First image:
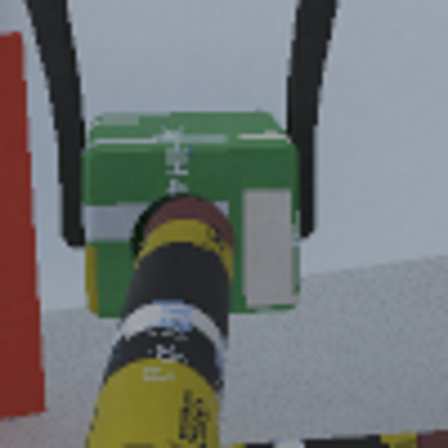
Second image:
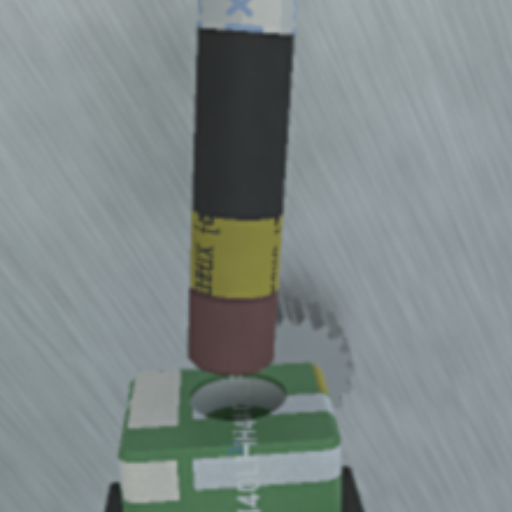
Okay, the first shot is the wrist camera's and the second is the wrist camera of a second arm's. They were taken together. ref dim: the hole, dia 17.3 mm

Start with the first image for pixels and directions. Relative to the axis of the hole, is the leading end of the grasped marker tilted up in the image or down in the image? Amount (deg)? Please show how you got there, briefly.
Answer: Leading end at (190, 239)
50 mm back along its center line: (170, 346)
If it were straight, that would be at (203, 314)
The difference has a component of 31.5 px down in the image
At about 7.44 px/mm, that's 31.5 / 7.44 = 4.2 mm
Its back end leans asin(4.2 / 50) = 5° that way, so its leading end points up in the image
=> Up, 5°
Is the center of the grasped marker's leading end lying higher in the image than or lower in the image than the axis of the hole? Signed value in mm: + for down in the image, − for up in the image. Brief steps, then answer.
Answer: Leading end at (190, 239), hole at (182, 244)
Gap along the axis ≈ 8.0 mm
Pushed straight in, it lands at (188, 230)
Its miss has a component of 13.6 px up in the image
Scale that way ≈ 5.88 px/mm
Offset = 13.6 / 5.88 = 2.3 mm
=> -2.3
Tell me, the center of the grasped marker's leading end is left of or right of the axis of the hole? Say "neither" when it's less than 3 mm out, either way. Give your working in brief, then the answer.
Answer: Leading end at (190, 239), hole at (182, 244)
Gap along the axis ≈ 8.0 mm
Pushed straight in, it lands at (188, 230)
Its miss has a component of 6.2 px right
Scale that way ≈ 5.99 px/mm
Offset = 6.2 / 5.99 = 1.0 mm
=> neither
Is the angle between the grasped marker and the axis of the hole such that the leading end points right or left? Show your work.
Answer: Leading end at (190, 239)
50 mm back along its center line: (170, 346)
If it were straight, that would be at (203, 314)
The difference has a component of 32.9 px left
At about 7.64 px/mm, that's 32.9 / 7.64 = 4.3 mm
Its back end leans asin(4.3 / 50) = 5° that way, so its leading end points right
=> Right
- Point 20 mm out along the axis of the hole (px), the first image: (186, 270)
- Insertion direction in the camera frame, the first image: [-0.08, -0.13, 0.99]
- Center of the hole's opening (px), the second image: (238, 395)
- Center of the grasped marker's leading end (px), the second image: (230, 361)
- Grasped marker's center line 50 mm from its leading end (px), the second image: (245, 55)
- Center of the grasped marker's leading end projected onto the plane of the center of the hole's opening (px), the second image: (232, 402)
